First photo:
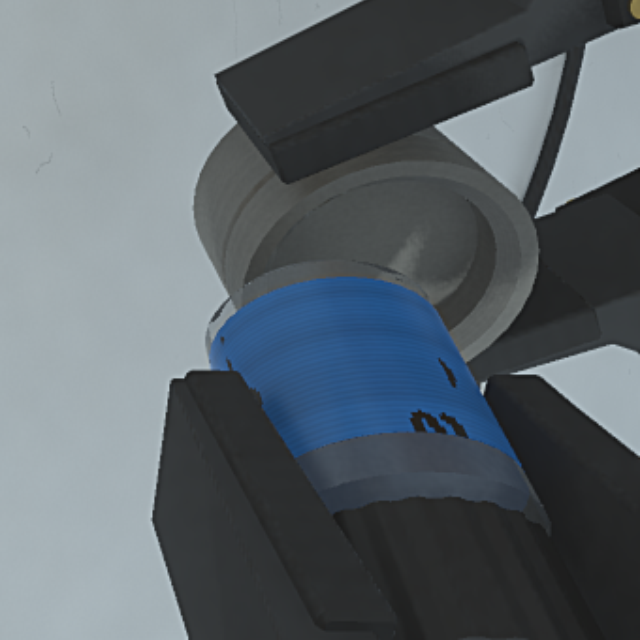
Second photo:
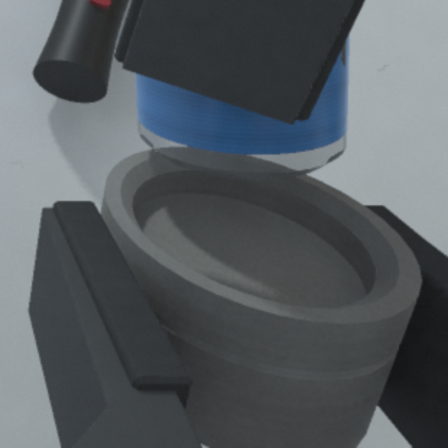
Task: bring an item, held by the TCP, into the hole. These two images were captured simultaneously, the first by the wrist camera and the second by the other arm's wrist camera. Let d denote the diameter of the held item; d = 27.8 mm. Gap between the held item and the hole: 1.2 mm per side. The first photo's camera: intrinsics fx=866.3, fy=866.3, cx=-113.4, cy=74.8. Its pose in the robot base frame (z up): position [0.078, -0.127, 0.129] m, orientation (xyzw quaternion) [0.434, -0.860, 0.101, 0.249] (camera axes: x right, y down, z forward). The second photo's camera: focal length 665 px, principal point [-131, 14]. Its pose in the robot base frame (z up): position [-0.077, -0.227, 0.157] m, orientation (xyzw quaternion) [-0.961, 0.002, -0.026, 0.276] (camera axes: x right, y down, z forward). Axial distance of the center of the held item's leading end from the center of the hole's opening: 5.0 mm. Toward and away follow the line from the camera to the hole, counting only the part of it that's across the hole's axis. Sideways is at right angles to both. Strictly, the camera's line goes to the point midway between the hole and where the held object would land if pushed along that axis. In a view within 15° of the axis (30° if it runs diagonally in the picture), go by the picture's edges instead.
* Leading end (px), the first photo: [311, 322]
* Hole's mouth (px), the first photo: [387, 284]
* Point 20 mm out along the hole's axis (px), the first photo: [474, 394]
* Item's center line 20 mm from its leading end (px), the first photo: [368, 465]
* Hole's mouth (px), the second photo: [248, 217]
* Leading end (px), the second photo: [235, 144]
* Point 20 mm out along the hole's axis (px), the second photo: [281, 88]
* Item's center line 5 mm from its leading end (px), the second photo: [235, 114]
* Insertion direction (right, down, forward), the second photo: [-0.03, 0.94, 0.33]
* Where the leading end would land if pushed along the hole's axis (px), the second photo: [229, 172]
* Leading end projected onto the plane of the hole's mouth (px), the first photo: [296, 297]
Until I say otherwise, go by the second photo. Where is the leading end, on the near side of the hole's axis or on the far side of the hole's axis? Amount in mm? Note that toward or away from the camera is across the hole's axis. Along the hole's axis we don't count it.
11.3 mm to the far side
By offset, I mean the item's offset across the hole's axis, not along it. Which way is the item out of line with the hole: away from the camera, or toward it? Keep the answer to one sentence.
It is out of line away from the camera.
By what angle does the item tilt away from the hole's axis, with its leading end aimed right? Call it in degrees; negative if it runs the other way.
11
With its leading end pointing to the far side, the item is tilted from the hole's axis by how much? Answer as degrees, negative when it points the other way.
-2
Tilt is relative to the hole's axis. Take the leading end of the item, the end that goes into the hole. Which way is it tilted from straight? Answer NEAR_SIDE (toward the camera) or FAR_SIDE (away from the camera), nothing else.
NEAR_SIDE
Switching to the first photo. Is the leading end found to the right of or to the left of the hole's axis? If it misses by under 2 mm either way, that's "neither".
Left
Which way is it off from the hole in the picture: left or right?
Left
